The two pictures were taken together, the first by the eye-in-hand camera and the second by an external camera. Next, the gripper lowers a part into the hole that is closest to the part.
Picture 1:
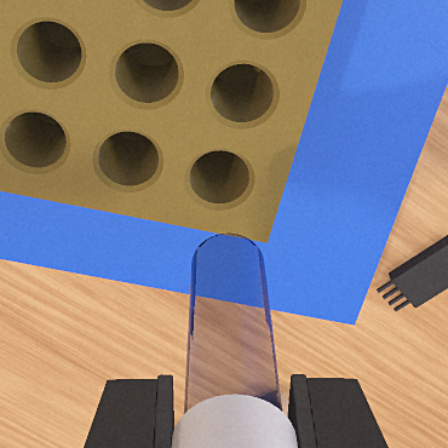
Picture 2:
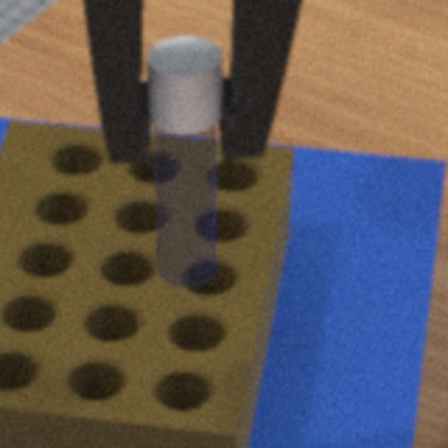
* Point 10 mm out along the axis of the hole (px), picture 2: (183, 358)
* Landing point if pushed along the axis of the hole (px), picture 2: (184, 382)
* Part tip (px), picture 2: (186, 271)
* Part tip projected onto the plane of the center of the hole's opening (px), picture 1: (222, 173)
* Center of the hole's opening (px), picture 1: (219, 179)
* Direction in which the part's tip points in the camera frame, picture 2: [0.05, 0.74, 0.67]
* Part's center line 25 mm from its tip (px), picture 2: (185, 184)
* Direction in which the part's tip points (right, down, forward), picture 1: [0.02, -0.34, 0.94]

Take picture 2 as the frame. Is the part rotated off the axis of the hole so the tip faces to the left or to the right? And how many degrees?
Right, 1°

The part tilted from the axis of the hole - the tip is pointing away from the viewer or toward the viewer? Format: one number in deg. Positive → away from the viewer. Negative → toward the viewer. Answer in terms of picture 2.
-3

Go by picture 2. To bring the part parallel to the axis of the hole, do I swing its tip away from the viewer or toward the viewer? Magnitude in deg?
Away, 3°
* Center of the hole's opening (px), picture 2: (182, 387)
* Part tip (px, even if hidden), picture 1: (227, 262)
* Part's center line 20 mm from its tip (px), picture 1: (230, 328)
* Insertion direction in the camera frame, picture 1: [0.00, -0.38, 0.92]

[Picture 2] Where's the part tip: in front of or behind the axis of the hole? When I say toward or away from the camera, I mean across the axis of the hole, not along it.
Behind

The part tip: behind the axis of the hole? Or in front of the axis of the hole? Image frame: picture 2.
Behind

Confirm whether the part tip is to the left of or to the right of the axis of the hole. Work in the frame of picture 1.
Right

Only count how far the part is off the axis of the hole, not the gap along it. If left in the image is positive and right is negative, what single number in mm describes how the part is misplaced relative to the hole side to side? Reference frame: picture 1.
-0.7 mm
